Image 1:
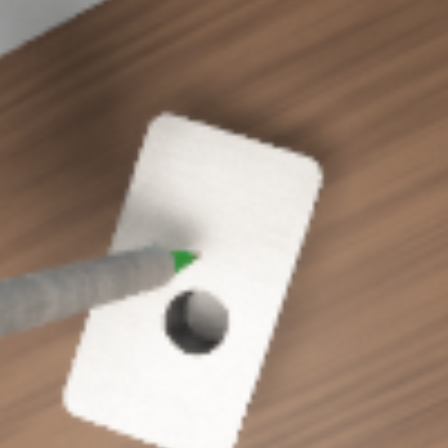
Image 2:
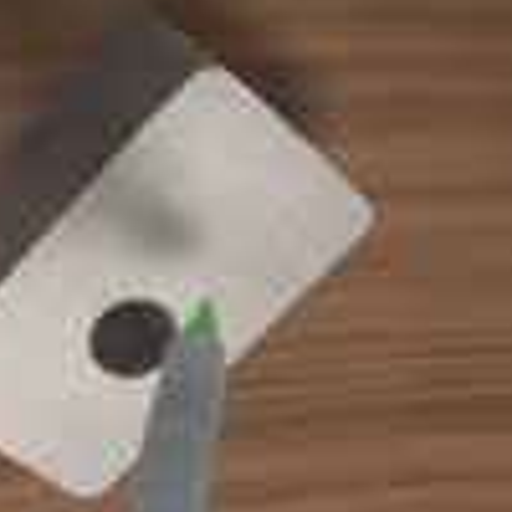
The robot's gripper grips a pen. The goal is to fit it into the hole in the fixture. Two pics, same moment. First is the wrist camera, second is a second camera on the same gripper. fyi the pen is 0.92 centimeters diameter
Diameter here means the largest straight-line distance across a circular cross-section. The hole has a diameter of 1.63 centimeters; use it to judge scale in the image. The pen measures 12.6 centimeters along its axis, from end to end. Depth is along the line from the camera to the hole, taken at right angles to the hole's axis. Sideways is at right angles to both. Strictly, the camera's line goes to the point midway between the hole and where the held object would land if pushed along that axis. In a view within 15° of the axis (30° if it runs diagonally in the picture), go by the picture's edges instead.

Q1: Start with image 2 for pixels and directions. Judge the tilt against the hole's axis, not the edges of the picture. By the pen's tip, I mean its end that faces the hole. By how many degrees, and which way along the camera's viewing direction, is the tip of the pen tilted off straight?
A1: 11.4° away from the camera
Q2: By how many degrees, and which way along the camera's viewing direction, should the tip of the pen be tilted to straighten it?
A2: 11.4° toward the camera
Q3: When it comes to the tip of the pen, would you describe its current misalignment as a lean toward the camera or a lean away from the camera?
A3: Away
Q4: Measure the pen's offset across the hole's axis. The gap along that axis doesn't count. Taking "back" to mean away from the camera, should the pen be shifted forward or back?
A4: back
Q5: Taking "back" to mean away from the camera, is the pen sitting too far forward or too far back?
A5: too far forward
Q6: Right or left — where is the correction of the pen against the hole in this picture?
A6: Left
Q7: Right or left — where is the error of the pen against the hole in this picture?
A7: Right
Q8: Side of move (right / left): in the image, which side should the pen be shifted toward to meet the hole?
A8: Left
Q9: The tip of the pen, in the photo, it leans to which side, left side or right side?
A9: right
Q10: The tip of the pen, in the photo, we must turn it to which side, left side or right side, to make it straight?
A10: left
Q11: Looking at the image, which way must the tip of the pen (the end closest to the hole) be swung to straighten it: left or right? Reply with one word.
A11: left
